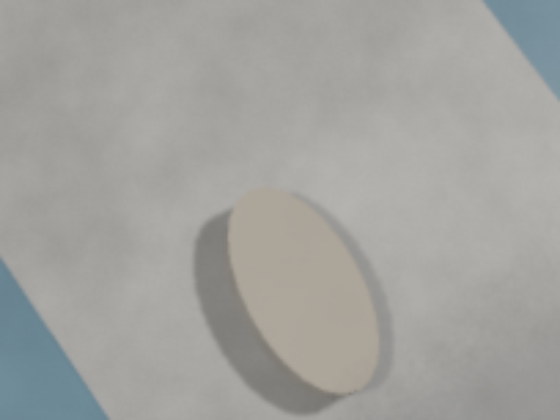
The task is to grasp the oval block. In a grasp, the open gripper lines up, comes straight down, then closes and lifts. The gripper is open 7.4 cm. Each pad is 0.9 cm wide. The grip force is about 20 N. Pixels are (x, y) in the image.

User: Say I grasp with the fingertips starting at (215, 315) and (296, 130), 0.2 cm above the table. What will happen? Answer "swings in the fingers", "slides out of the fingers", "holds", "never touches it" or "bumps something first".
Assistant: slides out of the fingers
